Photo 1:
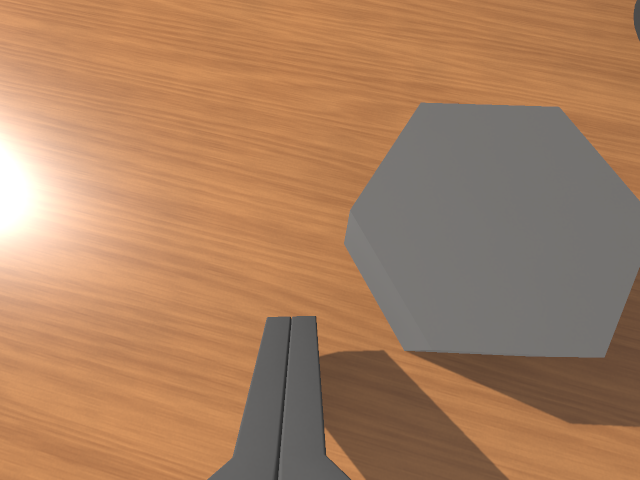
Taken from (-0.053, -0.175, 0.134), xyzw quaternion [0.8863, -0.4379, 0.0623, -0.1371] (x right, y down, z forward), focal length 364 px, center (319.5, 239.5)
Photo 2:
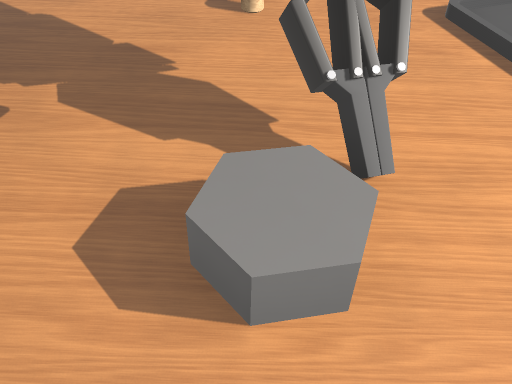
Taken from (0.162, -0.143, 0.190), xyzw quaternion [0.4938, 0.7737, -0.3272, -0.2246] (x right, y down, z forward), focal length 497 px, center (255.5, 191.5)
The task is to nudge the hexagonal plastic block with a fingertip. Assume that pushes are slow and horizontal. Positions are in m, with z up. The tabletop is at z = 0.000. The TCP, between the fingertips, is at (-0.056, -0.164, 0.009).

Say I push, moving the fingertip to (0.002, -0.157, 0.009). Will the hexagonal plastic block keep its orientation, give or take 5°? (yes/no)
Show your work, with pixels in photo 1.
The push goes from (293, 341) to (374, 201).
In photo 1, it goes mostly up.
The center of mass is at (478, 234). Projected to the push's height, it's at (468, 241).
The push's line passes left of the center of mass.
Pushing up, left of the center of mass, turns it clockwise.
Answer: no

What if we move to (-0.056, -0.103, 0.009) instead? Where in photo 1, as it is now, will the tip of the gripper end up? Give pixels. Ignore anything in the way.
(162, 235)

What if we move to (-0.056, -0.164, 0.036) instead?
(285, 338)
